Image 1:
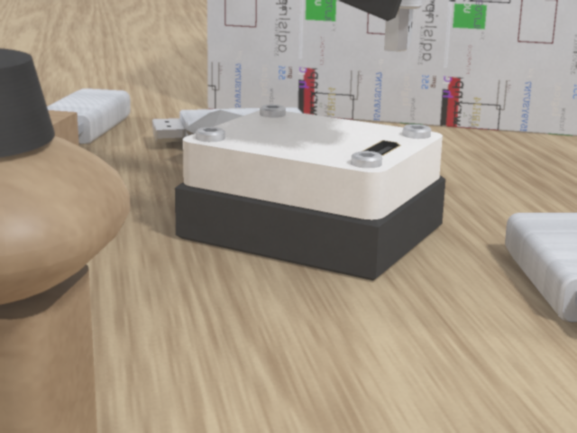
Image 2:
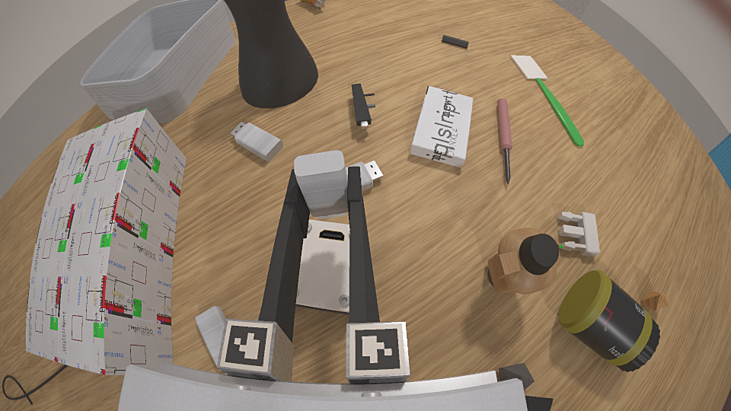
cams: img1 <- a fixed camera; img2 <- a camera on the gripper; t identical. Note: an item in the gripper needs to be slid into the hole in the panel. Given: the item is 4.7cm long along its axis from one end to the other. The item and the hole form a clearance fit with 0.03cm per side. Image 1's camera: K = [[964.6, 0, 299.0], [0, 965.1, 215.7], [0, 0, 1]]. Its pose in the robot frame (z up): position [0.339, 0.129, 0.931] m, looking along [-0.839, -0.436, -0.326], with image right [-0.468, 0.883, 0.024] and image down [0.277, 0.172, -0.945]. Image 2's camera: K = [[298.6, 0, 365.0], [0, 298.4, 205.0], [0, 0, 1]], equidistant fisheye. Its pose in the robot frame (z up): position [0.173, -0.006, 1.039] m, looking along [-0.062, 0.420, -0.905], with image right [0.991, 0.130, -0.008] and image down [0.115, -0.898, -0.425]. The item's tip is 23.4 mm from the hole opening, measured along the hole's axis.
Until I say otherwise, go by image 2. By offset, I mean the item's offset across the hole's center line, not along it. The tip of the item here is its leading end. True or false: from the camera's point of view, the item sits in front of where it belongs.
False
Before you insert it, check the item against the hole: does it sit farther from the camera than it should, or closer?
Farther
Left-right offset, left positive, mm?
-4 mm
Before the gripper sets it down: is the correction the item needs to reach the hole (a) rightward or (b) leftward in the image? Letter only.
b
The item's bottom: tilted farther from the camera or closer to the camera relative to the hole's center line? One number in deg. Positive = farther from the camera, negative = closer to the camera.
0
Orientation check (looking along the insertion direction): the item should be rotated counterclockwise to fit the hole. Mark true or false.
False
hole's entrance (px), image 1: (380, 148)
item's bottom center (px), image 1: (398, 46)
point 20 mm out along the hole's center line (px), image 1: (385, 59)
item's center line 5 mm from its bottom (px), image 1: (399, 22)
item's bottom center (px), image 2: (332, 213)
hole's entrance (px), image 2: (332, 235)
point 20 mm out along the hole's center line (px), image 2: (327, 222)
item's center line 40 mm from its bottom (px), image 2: (321, 173)
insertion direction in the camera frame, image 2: [0.01, 0.42, 0.91]
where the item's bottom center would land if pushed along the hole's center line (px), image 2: (336, 229)
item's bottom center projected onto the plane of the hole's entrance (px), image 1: (392, 153)
